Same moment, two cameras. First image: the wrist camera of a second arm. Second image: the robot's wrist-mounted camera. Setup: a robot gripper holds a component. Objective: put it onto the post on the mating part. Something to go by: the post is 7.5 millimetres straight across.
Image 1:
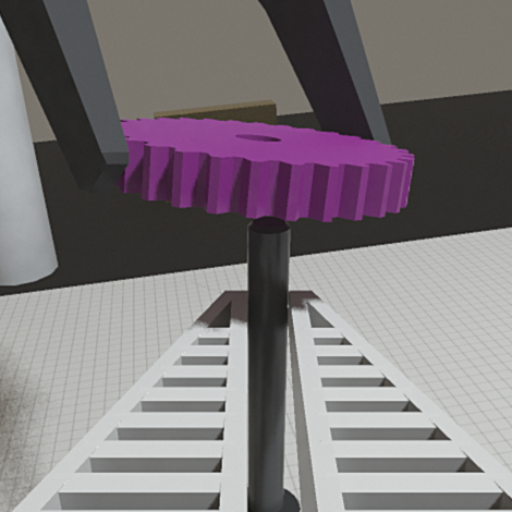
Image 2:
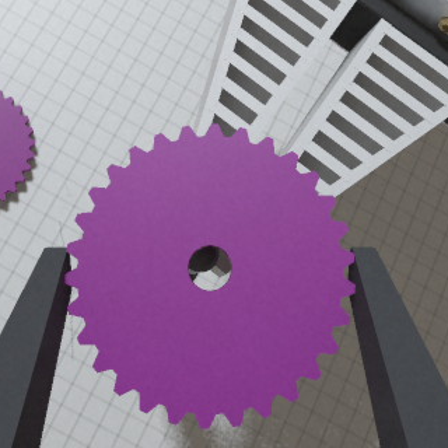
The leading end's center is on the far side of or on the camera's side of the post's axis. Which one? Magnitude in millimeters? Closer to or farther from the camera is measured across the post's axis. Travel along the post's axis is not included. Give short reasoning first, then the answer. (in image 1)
Leading end at [254, 182], post at [268, 221]
Gap along the axis ≈ 6.4 mm
Pushed straight on, it lands at [253, 218]
Its miss has a component of 3.5 px away from the camera
Scale that way ≈ 1.85 px/mm
Offset = 3.5 / 1.85 = 1.9 mm
Final answer: 1.9 mm to the far side
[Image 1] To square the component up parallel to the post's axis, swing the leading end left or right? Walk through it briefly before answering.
Leading end at [254, 182]
10 mm back along its center line: [259, 124]
If it were straight, that would be at [254, 124]
The difference has a component of 5.5 px right
At about 5.98 px/mm, that's 5.5 / 5.98 = 0.9 mm
Its back end leans asin(0.9 / 10) = 5° that way, so its leading end points left
Final answer: Right
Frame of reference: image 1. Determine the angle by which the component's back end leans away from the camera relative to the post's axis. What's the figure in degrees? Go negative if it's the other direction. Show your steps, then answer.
If it were straight, the component would be seen about 74° from end-on
It's seen about 80° from end-on
Its back end leans 80 - 74 = 6° away from the camera, so its leading end points towards the camera
Final answer: 6
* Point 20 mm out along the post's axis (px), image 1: [270, 104]
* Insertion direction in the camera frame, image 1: [0.00, 0.92, 0.40]
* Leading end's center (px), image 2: [209, 268]
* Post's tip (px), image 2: [201, 252]
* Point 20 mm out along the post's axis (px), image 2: [214, 247]
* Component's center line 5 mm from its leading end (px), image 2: [209, 268]
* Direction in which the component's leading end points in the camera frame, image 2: [0.00, 0.30, 0.95]
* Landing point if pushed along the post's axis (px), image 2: [205, 269]
